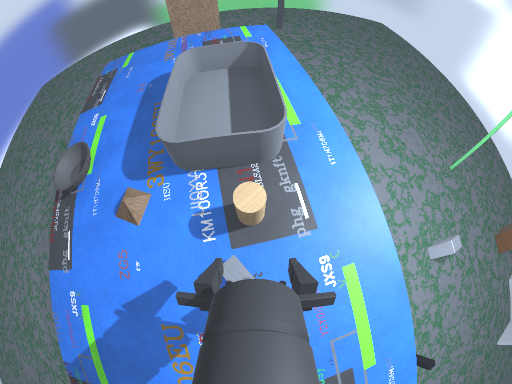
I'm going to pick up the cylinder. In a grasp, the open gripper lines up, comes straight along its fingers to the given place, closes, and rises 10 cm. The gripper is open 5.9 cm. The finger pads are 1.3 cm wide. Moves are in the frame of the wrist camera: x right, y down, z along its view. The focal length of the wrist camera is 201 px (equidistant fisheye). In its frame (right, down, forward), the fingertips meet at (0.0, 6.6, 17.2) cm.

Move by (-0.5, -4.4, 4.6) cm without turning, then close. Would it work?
Yes.

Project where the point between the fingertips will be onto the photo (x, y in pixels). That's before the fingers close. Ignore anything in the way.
(251, 212)

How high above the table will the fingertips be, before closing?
3.3 cm

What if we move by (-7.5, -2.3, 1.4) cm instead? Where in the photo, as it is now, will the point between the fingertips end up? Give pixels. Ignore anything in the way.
(179, 235)

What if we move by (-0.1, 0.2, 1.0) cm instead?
(255, 264)

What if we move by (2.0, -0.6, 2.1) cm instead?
(276, 252)

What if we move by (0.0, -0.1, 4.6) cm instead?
(255, 249)

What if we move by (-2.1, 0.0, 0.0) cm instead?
(232, 265)
